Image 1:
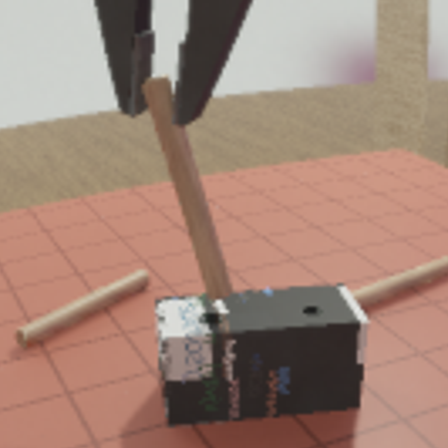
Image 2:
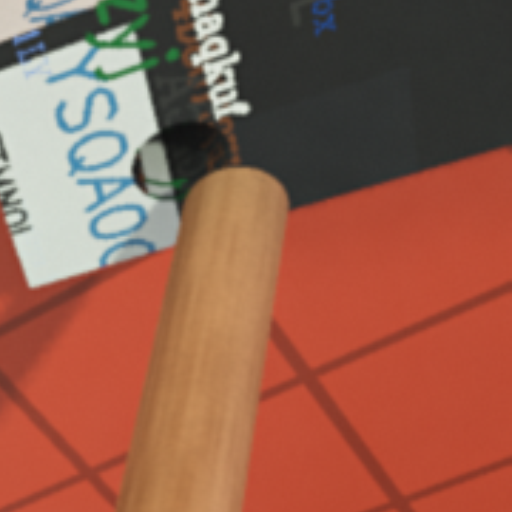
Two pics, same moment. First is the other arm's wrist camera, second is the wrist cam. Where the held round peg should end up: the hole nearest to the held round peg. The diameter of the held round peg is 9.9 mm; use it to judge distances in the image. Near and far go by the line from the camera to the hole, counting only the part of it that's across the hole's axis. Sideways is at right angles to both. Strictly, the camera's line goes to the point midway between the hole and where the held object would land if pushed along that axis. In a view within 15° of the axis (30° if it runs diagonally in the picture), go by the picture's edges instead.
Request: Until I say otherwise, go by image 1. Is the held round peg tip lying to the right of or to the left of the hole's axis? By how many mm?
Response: right, 4.0 mm
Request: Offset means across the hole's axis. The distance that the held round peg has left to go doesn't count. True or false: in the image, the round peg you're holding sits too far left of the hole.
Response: False
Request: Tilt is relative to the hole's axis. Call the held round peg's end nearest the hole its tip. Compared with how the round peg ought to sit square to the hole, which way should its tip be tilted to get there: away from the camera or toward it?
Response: Away from the camera
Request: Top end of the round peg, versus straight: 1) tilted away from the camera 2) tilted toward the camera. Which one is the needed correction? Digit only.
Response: 2
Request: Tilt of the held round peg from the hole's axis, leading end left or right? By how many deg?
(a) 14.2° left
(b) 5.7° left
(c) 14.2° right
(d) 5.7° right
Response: c
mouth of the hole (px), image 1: x=210, y=319
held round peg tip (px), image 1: x=220, y=294
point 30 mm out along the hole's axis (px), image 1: x=208, y=243
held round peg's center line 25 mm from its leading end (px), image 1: x=201, y=230
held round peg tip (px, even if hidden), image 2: x=235, y=206
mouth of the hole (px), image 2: x=180, y=162
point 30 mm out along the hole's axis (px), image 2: x=224, y=352
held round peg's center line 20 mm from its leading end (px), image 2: x=212, y=330
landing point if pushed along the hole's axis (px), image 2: x=220, y=149
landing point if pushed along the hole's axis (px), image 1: x=221, y=318
